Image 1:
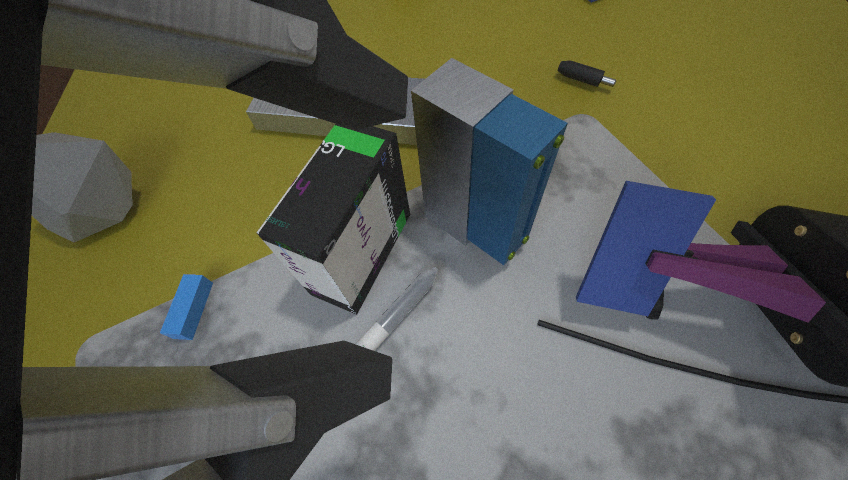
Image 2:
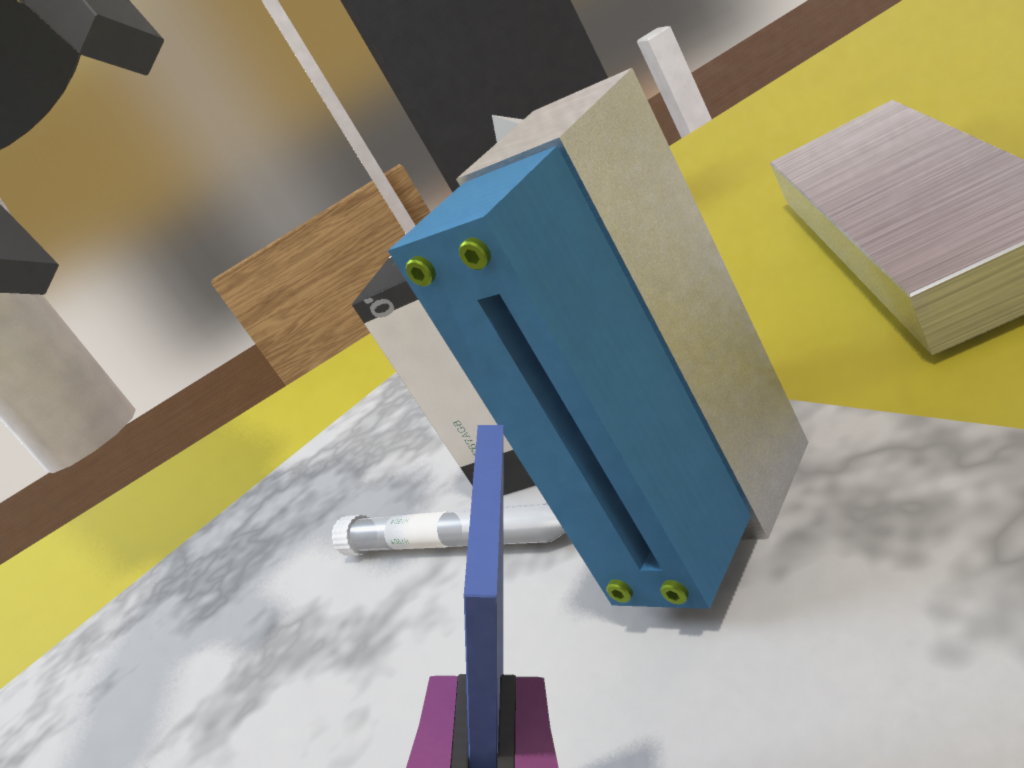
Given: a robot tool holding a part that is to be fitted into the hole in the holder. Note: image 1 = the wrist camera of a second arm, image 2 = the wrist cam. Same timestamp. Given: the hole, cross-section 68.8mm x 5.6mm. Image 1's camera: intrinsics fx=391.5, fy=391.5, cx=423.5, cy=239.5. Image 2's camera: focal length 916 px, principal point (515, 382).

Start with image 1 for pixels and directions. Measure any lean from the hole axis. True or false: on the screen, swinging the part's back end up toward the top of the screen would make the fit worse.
True

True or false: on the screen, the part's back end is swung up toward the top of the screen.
True

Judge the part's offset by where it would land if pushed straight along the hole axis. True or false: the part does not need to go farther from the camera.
True

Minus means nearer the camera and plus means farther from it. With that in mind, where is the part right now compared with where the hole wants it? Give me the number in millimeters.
+2.2 mm

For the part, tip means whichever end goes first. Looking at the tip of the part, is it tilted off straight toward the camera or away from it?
Toward
